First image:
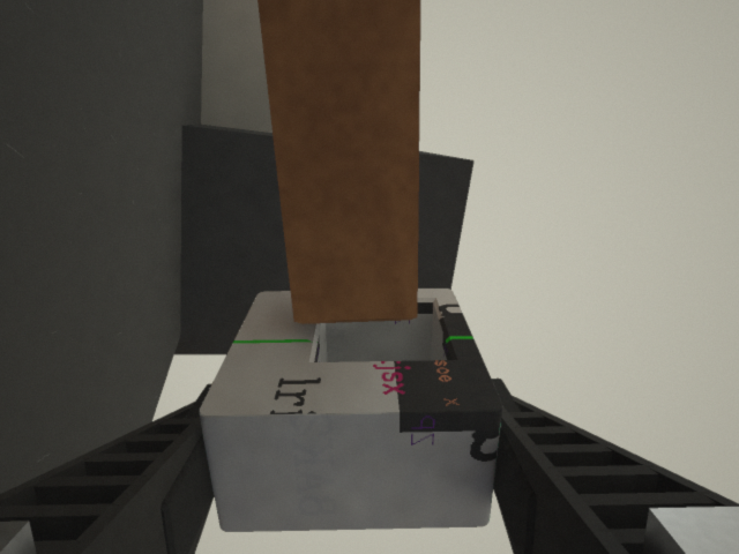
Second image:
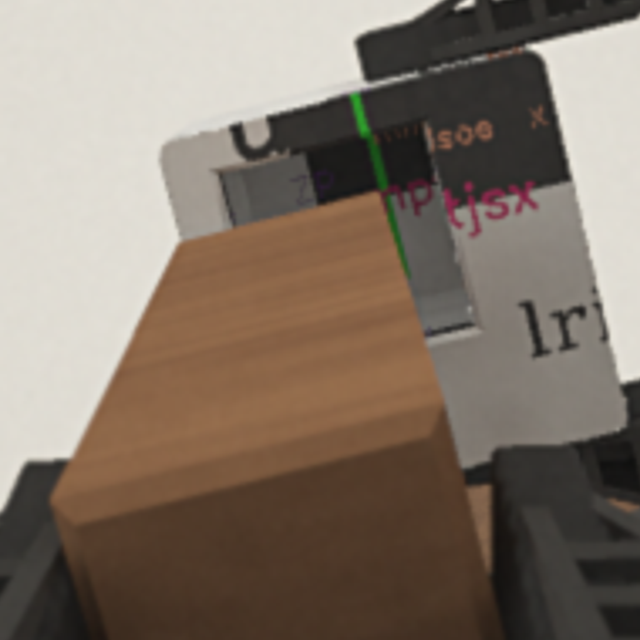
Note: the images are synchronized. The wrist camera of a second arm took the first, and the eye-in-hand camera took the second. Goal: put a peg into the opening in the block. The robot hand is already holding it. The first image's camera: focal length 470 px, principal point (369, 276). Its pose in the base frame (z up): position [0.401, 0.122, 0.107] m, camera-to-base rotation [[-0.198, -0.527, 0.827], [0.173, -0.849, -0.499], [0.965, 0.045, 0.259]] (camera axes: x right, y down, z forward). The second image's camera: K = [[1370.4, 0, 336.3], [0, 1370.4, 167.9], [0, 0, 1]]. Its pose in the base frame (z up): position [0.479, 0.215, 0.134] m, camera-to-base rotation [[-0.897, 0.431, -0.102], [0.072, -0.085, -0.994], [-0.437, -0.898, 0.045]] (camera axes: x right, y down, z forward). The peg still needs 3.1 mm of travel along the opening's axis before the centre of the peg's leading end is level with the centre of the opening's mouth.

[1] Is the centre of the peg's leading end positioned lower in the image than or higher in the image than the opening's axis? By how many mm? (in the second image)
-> 5.7 mm lower
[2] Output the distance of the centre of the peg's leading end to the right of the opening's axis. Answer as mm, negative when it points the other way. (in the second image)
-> -4.4
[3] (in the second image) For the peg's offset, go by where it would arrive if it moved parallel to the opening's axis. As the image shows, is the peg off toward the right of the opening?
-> No
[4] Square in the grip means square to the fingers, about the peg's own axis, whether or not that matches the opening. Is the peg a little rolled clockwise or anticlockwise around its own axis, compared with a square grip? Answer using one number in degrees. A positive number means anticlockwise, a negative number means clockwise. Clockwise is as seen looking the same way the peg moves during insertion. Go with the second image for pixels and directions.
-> 13
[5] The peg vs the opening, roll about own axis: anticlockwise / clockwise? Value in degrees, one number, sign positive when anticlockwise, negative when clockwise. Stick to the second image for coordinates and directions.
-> 0
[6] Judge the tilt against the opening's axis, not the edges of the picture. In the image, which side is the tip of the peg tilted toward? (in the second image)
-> Left
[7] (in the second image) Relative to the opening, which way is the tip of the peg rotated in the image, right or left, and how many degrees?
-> Left, 2 degrees
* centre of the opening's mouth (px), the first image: (380, 325)
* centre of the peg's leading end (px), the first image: (356, 297)
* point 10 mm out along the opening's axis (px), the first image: (380, 275)
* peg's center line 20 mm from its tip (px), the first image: (351, 195)
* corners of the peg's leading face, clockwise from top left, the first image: (312, 279), (401, 276), (409, 320), (302, 324)
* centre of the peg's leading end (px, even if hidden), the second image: (304, 311)
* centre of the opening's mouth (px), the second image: (347, 252)
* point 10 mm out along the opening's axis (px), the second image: (345, 271)
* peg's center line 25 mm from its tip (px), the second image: (302, 383)
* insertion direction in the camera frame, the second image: [0.02, -0.13, 0.99]
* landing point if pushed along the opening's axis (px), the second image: (305, 304)
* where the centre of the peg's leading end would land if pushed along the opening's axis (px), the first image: (356, 312)
